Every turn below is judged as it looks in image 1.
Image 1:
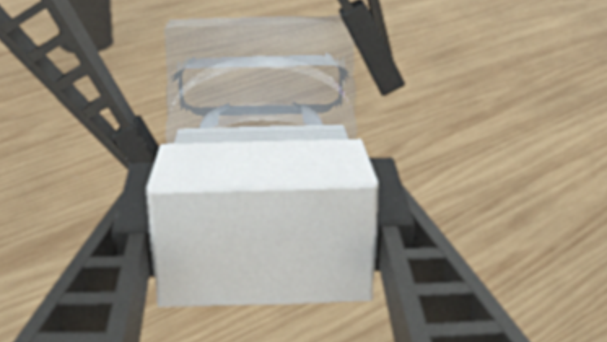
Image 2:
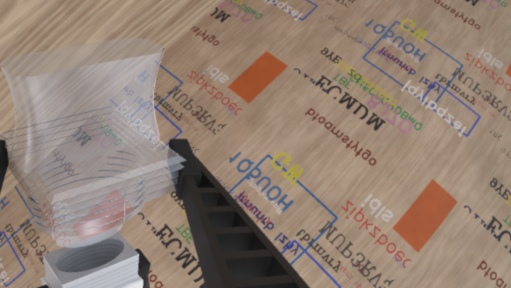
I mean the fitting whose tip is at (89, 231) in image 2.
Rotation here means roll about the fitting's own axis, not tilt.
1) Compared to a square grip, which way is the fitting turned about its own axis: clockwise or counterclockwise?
clockwise
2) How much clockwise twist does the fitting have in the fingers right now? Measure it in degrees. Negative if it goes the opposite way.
27
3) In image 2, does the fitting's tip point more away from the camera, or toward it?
away
